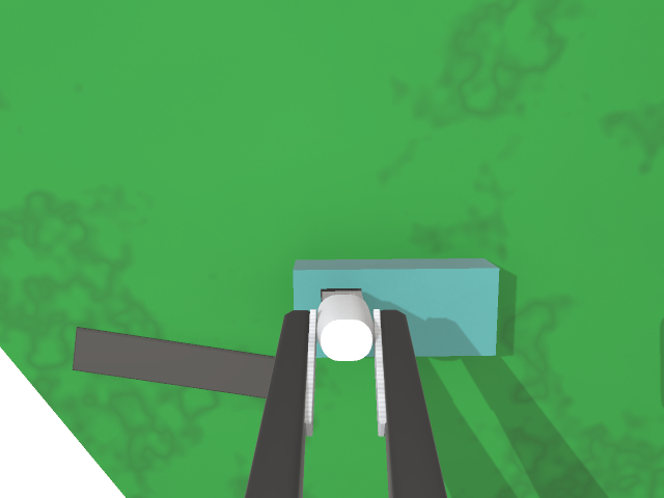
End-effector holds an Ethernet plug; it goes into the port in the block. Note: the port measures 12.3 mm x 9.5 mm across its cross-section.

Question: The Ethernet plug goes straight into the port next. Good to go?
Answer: Yes. It's lined up and straight, so push it straight in.
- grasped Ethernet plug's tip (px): (341, 301)
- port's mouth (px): (341, 300)
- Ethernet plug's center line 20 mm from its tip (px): (343, 320)
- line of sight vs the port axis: 14°
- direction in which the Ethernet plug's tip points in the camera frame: [-0.02, -0.16, 0.99]
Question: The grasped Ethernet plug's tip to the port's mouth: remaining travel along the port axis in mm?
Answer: Can't tell exactly when looking along the axis: probably 0 to 16 mm. A side view would settle it.
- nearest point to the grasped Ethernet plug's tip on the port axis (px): (341, 301)
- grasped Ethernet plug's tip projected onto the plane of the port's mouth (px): (341, 300)
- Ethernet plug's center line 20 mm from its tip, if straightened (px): (344, 320)
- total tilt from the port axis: 0°
